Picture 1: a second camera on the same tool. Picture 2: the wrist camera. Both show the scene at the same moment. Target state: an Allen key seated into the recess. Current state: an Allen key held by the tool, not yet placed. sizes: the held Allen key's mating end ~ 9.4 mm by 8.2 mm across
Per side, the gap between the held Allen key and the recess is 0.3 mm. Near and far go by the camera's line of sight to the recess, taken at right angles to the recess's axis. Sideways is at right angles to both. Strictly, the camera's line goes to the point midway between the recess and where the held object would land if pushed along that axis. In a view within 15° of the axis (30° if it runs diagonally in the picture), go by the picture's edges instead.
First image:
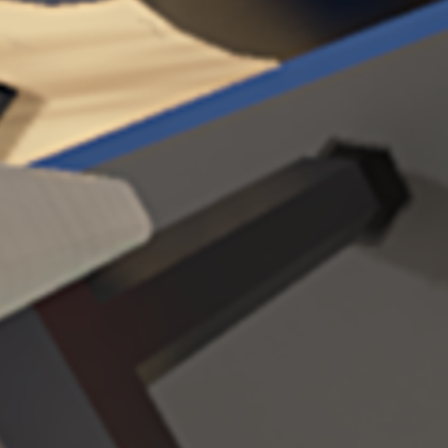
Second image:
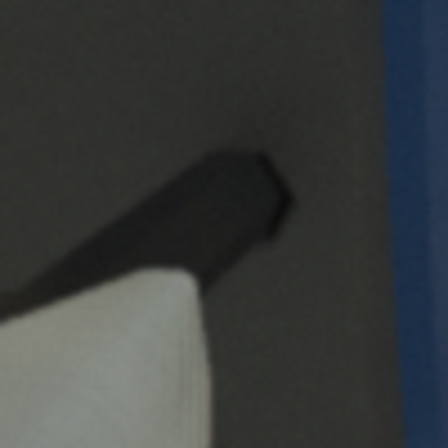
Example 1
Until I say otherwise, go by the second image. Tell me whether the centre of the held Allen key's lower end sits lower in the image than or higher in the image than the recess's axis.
Higher
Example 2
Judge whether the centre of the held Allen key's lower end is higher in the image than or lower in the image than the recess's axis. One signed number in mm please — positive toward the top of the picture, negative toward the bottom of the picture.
+1.3
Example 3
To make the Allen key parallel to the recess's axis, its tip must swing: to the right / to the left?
Left
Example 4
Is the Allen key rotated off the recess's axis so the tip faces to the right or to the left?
Right
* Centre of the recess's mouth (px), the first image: [355, 191]
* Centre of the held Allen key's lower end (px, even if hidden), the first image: [331, 198]
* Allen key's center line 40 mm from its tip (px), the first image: [35, 376]
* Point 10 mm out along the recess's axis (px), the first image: [303, 213]
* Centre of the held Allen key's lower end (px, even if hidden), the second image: [237, 194]
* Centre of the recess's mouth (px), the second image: [241, 200]
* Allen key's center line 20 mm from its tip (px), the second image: [151, 265]
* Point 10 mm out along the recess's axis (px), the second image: [211, 236]
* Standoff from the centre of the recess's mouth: 2.0 mm
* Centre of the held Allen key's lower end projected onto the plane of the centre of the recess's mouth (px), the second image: [243, 187]
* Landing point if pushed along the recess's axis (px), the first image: [341, 194]
